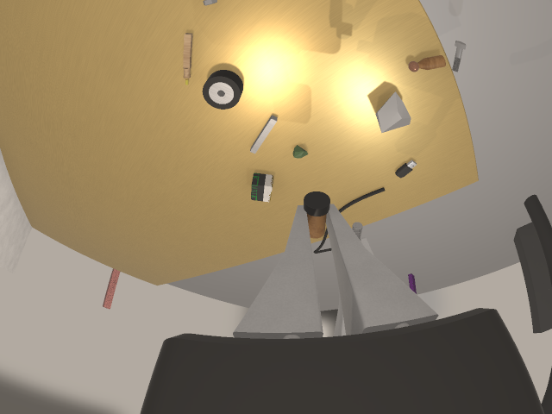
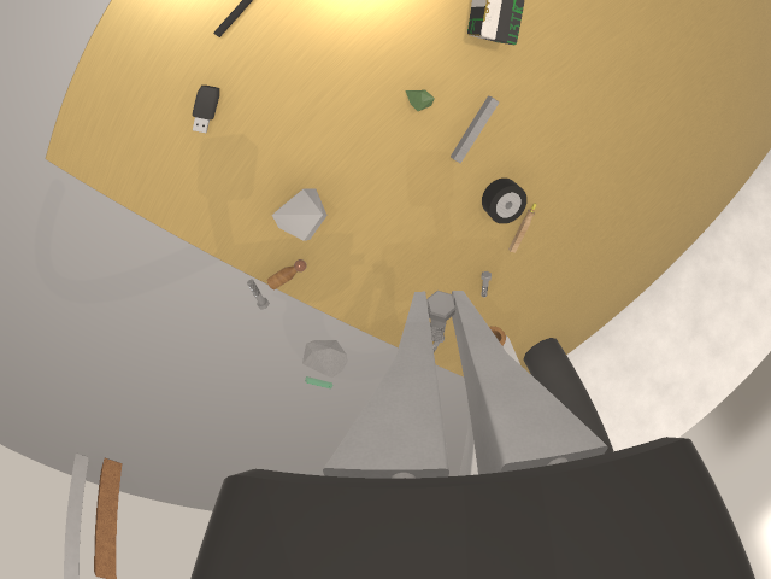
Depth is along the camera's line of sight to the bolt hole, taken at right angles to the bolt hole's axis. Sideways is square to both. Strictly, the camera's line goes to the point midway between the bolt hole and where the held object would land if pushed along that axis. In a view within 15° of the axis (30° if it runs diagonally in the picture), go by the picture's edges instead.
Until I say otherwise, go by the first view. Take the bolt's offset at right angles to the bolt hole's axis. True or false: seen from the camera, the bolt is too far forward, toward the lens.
False

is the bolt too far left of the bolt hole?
no
